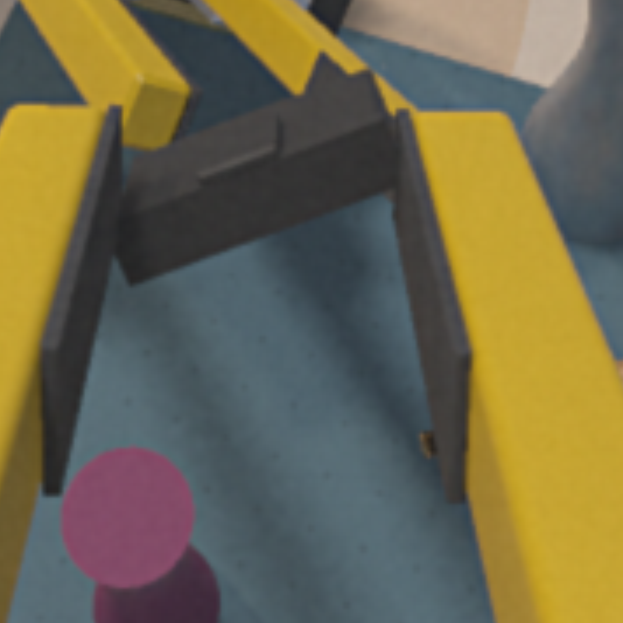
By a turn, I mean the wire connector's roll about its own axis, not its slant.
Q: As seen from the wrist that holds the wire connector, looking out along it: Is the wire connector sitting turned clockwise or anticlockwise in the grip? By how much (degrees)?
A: 23° anticlockwise

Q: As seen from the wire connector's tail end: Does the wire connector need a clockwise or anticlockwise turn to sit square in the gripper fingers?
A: clockwise
